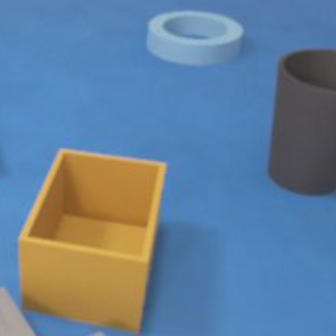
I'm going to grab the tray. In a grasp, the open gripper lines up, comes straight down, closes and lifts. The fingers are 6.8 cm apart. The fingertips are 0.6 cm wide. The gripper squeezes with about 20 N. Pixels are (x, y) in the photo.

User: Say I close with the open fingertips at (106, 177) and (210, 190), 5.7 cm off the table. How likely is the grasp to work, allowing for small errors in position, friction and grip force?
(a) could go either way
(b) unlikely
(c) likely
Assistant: a
